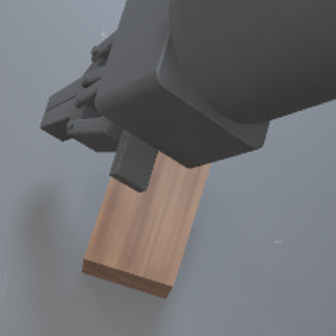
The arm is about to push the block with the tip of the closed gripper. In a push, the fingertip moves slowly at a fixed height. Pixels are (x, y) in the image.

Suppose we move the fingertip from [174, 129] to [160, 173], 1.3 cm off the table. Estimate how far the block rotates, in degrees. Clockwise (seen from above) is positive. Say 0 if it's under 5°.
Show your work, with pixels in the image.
In the image, it goes mostly down.
The center of mass is at [145, 217].
The push's line passes through the center of mass.
Pushing down, through the center of mass, slides it with almost no turn.
Answer: 0
